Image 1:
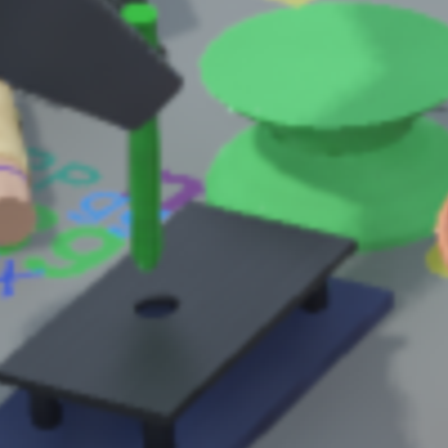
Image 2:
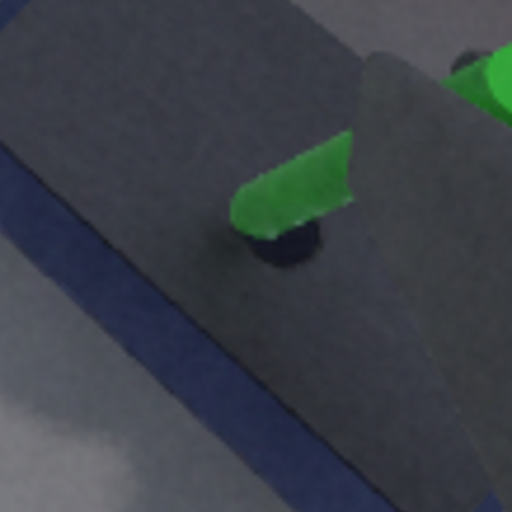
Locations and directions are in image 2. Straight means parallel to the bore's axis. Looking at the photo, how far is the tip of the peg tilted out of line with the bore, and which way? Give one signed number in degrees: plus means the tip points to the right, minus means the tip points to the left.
-10°

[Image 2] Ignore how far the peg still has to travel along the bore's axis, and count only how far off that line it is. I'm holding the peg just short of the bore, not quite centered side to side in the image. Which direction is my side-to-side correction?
Rightward.

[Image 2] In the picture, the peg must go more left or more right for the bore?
More right
